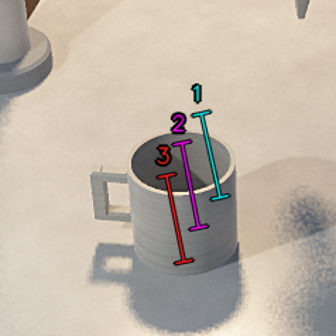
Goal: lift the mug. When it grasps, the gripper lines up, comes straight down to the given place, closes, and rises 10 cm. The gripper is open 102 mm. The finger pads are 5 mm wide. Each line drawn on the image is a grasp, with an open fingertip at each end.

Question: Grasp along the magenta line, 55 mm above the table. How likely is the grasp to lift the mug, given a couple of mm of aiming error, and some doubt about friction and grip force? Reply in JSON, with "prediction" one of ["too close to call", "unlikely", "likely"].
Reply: {"prediction": "likely"}
